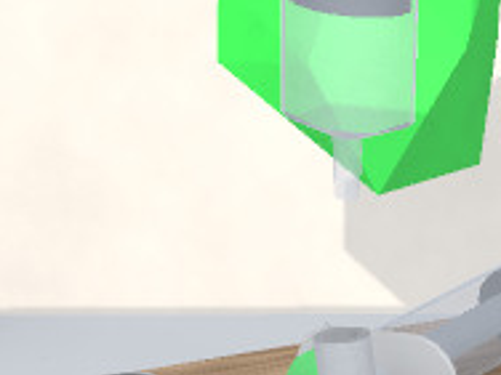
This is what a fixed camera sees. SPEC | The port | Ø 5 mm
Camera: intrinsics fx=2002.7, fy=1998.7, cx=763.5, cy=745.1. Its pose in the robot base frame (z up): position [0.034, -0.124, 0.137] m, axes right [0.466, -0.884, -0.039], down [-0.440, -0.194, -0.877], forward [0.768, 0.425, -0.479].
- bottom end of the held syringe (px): (346, 196)
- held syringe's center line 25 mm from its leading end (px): (349, 20)
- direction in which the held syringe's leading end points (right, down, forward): [-0.13, 0.85, 0.51]
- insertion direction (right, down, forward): [0.04, 0.88, 0.48]
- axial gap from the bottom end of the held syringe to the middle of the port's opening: 20 mm
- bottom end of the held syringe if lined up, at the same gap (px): (322, 200)
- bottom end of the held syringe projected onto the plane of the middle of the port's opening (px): (364, 330)

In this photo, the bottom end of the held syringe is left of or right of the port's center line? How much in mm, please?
right, 4 mm

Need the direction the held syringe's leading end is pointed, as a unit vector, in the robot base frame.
[-0.04, 0.16, -0.99]

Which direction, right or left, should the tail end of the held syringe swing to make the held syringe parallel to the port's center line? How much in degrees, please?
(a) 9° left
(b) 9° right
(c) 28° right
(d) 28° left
a

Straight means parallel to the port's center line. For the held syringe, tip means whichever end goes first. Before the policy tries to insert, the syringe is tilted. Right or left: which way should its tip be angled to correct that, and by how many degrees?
Right, 9 degrees

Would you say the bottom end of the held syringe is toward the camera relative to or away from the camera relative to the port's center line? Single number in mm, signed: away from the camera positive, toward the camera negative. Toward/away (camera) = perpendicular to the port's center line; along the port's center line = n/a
+1

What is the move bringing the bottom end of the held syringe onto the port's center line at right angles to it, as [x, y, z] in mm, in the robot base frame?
[-3.3, 1.8, 0.0]

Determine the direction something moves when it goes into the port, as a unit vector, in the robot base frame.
[0.00, 0.00, -1.00]
